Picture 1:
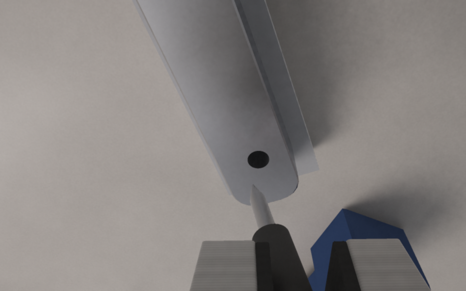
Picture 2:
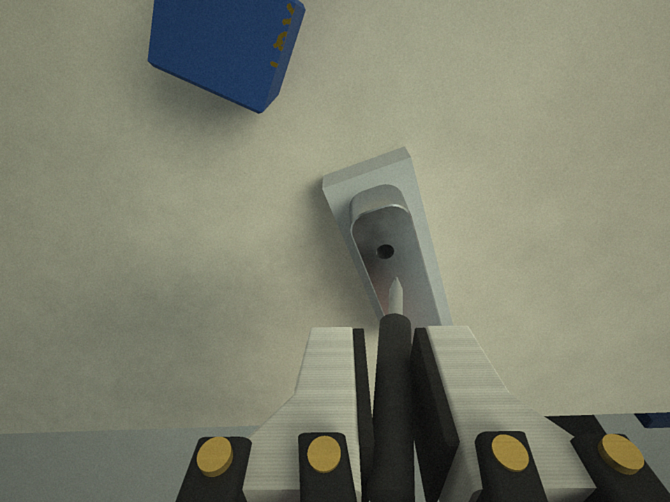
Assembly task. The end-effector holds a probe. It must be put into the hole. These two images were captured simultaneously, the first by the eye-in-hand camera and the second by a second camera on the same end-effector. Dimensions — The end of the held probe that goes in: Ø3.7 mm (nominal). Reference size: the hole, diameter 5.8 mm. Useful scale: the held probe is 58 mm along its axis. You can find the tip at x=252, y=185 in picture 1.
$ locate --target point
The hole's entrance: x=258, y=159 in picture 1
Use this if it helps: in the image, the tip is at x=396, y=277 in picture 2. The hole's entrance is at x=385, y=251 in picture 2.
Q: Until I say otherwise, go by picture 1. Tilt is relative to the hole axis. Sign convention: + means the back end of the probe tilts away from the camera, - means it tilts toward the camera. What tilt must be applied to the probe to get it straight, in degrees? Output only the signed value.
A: +2

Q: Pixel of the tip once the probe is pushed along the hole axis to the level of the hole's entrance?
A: x=251, y=156

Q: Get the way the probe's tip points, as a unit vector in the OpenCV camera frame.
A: [-0.16, -0.51, 0.85]

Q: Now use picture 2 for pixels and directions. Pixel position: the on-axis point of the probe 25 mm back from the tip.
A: x=394, y=346

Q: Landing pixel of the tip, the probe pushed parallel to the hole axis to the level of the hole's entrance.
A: x=390, y=254

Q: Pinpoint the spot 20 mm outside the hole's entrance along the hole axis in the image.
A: x=394, y=292

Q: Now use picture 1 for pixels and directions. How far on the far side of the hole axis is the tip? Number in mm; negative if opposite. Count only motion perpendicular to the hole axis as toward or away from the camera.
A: -1

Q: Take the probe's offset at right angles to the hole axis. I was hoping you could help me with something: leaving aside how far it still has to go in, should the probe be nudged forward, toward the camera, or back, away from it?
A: back

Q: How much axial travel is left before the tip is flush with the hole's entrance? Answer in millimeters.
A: 12 mm

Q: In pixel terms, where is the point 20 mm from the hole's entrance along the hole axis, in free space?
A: x=262, y=211

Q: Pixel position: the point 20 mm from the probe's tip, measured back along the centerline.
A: x=272, y=244

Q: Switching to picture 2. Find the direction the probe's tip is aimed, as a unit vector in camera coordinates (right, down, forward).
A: [0.17, -0.59, 0.79]

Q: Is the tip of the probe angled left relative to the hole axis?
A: No

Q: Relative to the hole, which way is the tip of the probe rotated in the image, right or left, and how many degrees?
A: Right, 10 degrees
